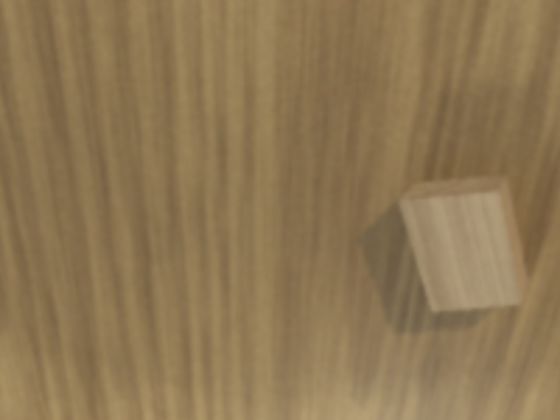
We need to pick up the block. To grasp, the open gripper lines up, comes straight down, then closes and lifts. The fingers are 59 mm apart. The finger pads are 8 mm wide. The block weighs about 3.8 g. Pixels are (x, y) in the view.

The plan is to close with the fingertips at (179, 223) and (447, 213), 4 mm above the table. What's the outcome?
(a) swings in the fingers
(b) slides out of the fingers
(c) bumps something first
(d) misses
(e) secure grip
c
